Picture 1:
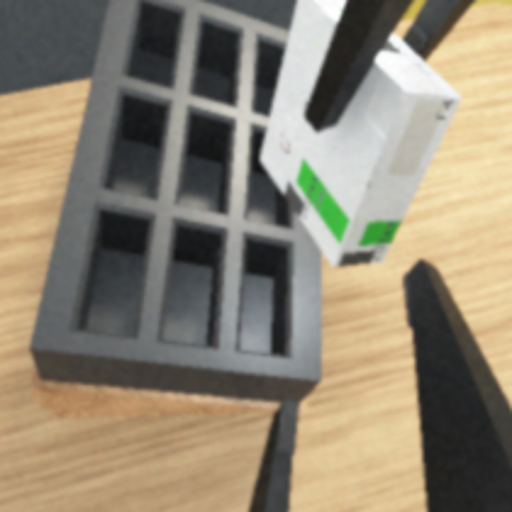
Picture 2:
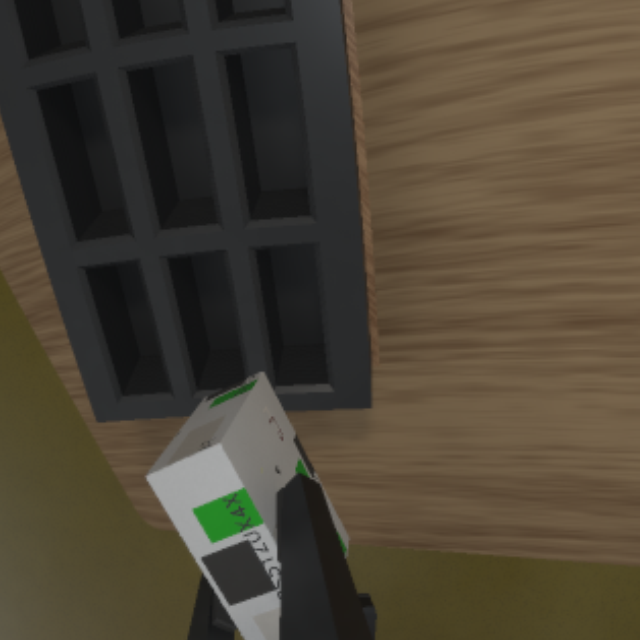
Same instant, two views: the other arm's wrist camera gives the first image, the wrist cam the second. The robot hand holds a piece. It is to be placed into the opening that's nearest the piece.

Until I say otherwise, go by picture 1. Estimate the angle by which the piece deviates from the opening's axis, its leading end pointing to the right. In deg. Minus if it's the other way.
7
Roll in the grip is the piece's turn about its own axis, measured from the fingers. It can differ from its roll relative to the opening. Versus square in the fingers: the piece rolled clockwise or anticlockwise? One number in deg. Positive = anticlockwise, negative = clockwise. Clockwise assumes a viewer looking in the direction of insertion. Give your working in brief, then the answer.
Across its leading end, its midline runs from [294, 210] to [341, 208]
Square in the fingers, that would run from [301, 217] to [334, 201]
So it's rolled about 25° clockwise
Final answer: -25
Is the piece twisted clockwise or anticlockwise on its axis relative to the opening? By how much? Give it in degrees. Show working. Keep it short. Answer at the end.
Across its leading end, its midline runs from [294, 210] to [341, 208]
Matched to the opening, that would run from [291, 203] to [345, 215]
So it's rolled about 22° anticlockwise
Final answer: 22° anticlockwise
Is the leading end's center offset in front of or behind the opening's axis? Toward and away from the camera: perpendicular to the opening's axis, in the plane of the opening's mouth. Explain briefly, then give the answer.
Picture 1: leading end at [318, 209], opening at [266, 293]
Picture 2: leading end at [279, 469], opening at [293, 322]
Let g be the gap along the axis, d the offset away from picture 1's camera, and s the offset to the right in picture 1
s ≈ 3.2 mm
In picture 1 it looks 30.8 mm out along the axis: 0.53 g + 0.85 d - 0.01 s = 30.8
In picture 2 it looks 39.3 mm out along the axis: 0.5 g - 0.86 d + 0.09 s = 39.3
Solving: g = 67.8 mm, d = -6.0 mm
Final answer: In front
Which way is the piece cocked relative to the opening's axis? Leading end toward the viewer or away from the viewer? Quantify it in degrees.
16° toward
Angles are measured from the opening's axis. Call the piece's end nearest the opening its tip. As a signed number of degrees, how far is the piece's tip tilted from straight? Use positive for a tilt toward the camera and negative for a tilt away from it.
+16°
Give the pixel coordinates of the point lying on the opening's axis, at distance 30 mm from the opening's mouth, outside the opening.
[285, 255]
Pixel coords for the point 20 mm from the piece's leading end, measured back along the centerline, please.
[338, 152]
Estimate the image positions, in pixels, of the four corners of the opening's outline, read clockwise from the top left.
[247, 236], [289, 244], [286, 354], [240, 348]
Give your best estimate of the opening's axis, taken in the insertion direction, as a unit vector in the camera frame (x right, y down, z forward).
[-0.38, 0.38, 0.84]
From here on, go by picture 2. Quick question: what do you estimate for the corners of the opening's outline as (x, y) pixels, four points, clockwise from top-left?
[254, 252], [313, 248], [328, 387], [275, 389]
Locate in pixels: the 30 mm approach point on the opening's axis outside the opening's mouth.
[285, 370]
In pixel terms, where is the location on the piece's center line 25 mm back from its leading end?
[264, 510]
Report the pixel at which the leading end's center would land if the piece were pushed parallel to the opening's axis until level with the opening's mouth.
[298, 340]
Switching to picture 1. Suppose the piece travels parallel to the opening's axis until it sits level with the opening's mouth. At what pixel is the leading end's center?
[267, 307]
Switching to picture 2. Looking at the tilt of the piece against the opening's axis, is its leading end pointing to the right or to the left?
Right
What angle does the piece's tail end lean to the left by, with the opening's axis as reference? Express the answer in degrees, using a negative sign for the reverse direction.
5
